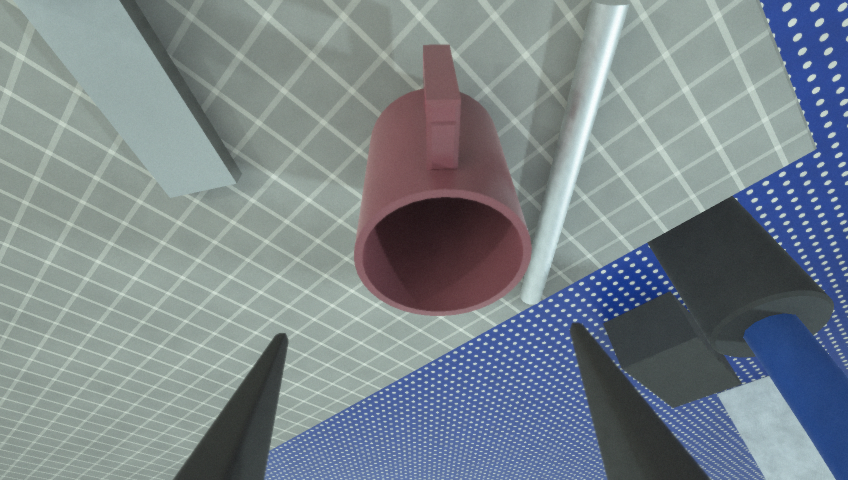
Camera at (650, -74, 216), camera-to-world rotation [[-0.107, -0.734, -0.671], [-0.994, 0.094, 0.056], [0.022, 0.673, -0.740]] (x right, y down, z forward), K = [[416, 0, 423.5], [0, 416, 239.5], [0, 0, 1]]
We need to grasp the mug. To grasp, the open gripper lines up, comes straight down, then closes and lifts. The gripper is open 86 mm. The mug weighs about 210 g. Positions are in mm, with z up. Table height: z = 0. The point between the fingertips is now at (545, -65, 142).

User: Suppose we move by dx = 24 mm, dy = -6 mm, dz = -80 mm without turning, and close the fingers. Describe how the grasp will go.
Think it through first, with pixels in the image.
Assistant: Open fingertips: (326, 135) and (538, 127)
Their height above the table: 62 mm
Way in: clear.
The fingers overlap it by 19 mm from their tips.
Width at the pads: 12 mm
Once gripped, the pads press on it head-on.
Weight: about 210 g
Center of mass: (437, 179), 38 mm horizontally from the middle of where it's gripped
The pads can hold that.
Answer: It's held firmly, and lifts cleanly.

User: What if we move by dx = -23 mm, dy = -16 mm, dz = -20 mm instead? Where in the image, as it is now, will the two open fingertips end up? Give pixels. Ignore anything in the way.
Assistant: (362, 324) and (592, 315)
